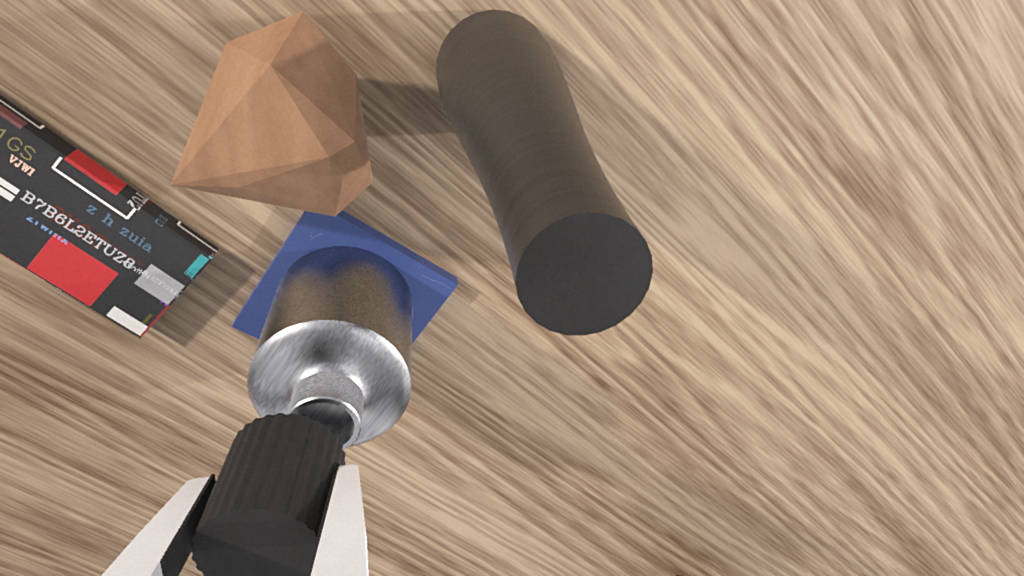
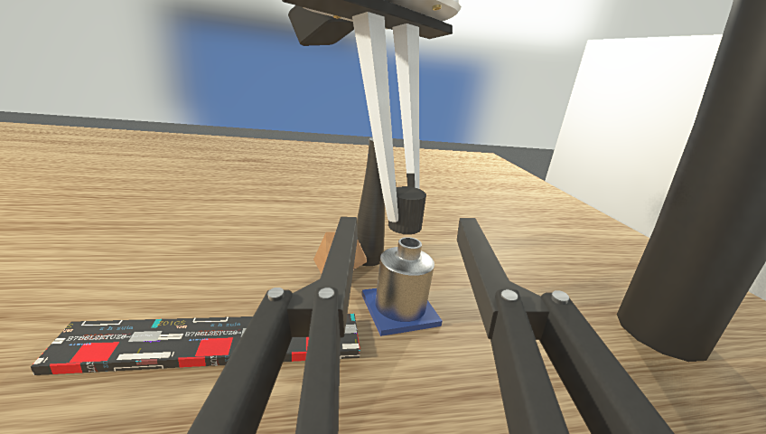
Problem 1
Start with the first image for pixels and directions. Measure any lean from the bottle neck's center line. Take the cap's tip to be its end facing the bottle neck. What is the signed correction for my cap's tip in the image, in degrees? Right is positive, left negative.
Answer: -2.9°
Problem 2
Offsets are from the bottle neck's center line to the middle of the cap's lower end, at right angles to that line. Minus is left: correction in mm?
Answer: 5 mm
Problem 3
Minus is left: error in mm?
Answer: -5 mm
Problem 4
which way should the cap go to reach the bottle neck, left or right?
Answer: right
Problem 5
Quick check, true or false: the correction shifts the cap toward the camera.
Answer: False
